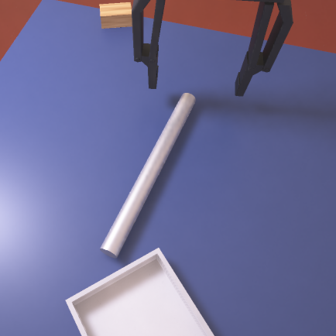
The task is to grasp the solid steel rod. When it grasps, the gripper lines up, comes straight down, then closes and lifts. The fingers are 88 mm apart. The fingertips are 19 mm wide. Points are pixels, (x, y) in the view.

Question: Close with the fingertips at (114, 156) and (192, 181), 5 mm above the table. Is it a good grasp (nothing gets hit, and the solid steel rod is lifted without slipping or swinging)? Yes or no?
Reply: Yes
